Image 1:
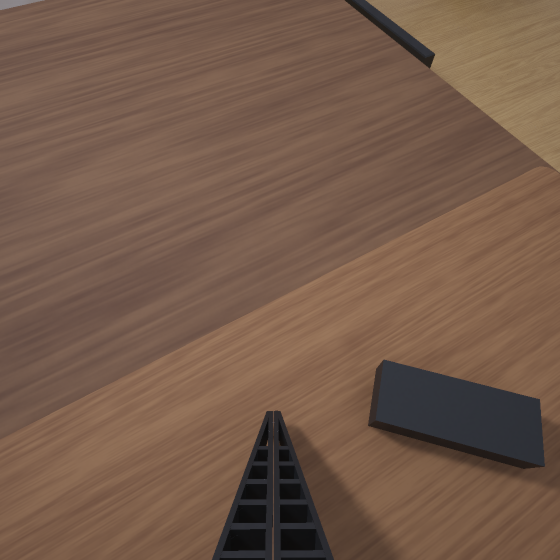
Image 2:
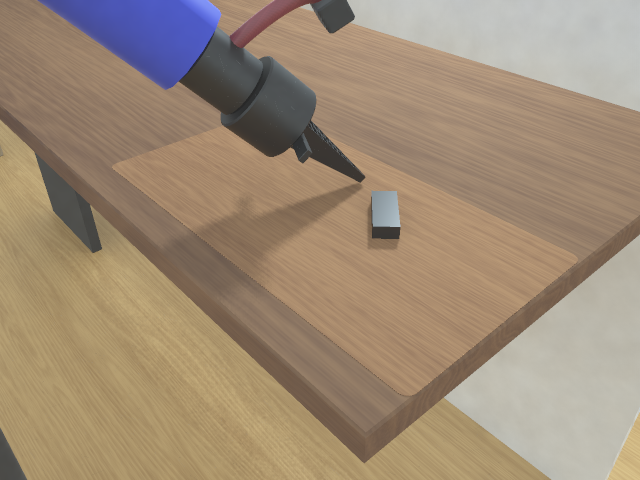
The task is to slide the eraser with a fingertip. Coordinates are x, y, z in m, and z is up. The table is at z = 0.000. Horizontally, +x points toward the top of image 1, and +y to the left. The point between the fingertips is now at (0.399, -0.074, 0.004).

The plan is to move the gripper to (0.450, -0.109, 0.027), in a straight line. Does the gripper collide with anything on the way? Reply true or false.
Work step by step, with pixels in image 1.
Path of the gripper's tip: (273, 419) to (361, 275)
Height above the table: 0.004 m to 0.027 m
Nothing is in the way.
Answer: false
